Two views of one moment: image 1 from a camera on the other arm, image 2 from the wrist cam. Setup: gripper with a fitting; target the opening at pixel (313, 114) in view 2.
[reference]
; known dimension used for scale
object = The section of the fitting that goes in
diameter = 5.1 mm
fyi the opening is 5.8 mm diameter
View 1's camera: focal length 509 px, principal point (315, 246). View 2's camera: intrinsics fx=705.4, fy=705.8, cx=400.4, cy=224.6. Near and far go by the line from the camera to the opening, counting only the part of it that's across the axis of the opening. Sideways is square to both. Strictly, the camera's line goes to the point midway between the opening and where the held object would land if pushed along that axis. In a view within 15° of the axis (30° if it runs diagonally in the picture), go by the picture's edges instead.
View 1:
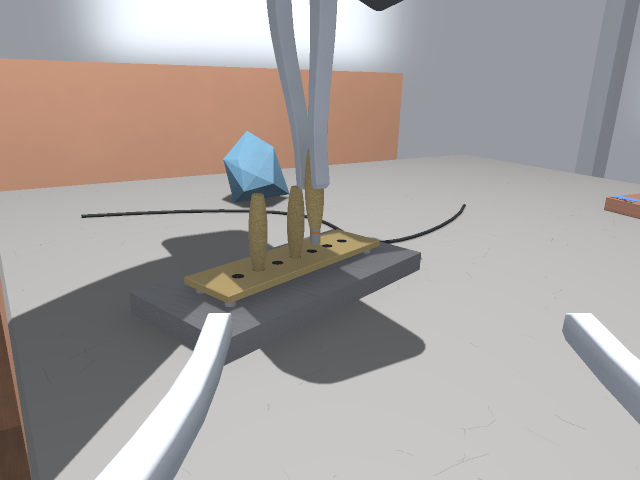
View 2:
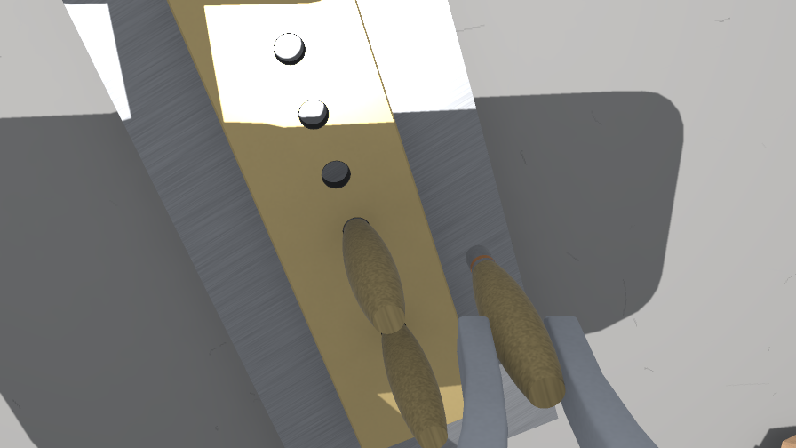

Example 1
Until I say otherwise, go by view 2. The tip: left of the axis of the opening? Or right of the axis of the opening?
right
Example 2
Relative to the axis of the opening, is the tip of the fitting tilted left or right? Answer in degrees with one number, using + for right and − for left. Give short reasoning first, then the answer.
Tip at (477, 255)
30 mm back along its center line: (516, 333)
If it were straight, that would be at (531, 332)
The difference has a component of 13.0 px left
At about 6.09 px/mm, that's 13.0 / 6.09 = 2.1 mm
Its rear end leans asin(2.1 / 30) = 4° that way, so its tip points right
Final answer: 4
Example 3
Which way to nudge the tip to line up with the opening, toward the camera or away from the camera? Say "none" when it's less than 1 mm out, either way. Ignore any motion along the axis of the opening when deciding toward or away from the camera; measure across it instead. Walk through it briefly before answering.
View 2: tip at (477, 255), opening at (313, 114)
View 1: tip at (315, 243), opening at (327, 245)
Let g be the gap along the axis, d the offset away from view 2's camera, and s the offset to the right in view 2
s ≈ 14.2 mm
In view 2 it looks 37.3 mm out along the axis: 0.25 g + 0.95 d - 0.19 s = 37.3
In view 1 it looks 1.1 mm out along the axis: 0.95 g - 0.27 d - 0.15 s = 1.1
Solving: g = 14.3 mm, d = 38.3 mm
Final answer: toward
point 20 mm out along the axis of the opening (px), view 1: (328, 212)
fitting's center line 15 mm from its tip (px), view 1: (314, 213)
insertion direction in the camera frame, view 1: [-0.02, 0.95, 0.31]
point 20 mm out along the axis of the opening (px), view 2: (323, 142)
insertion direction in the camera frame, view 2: [-0.20, -0.38, 0.90]
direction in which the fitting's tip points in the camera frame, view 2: [-0.12, -0.39, 0.92]
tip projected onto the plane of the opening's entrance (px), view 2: (458, 228)
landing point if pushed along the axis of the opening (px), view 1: (314, 270)
